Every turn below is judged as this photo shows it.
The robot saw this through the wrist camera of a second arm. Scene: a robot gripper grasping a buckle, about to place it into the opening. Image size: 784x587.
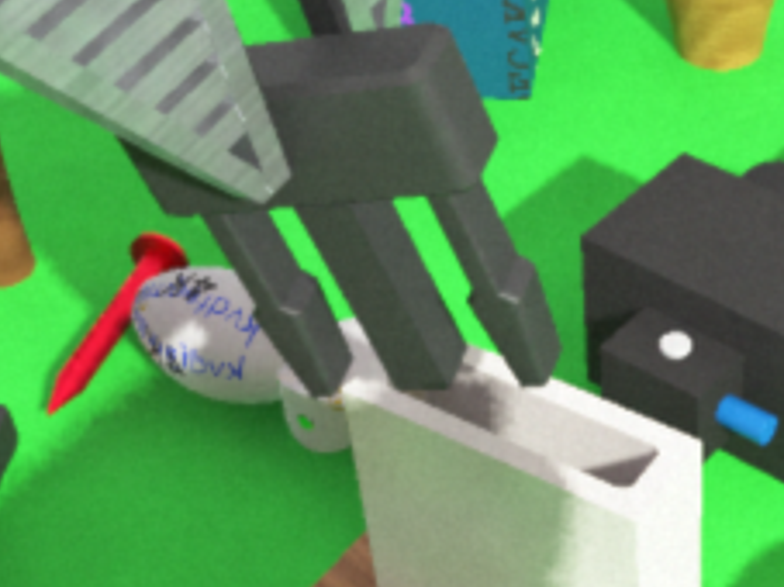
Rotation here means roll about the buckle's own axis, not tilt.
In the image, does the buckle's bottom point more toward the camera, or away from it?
Away
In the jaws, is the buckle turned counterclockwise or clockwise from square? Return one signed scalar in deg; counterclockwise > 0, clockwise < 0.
16.6
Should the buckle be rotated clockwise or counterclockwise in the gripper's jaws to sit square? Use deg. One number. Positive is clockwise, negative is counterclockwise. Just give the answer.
16.6
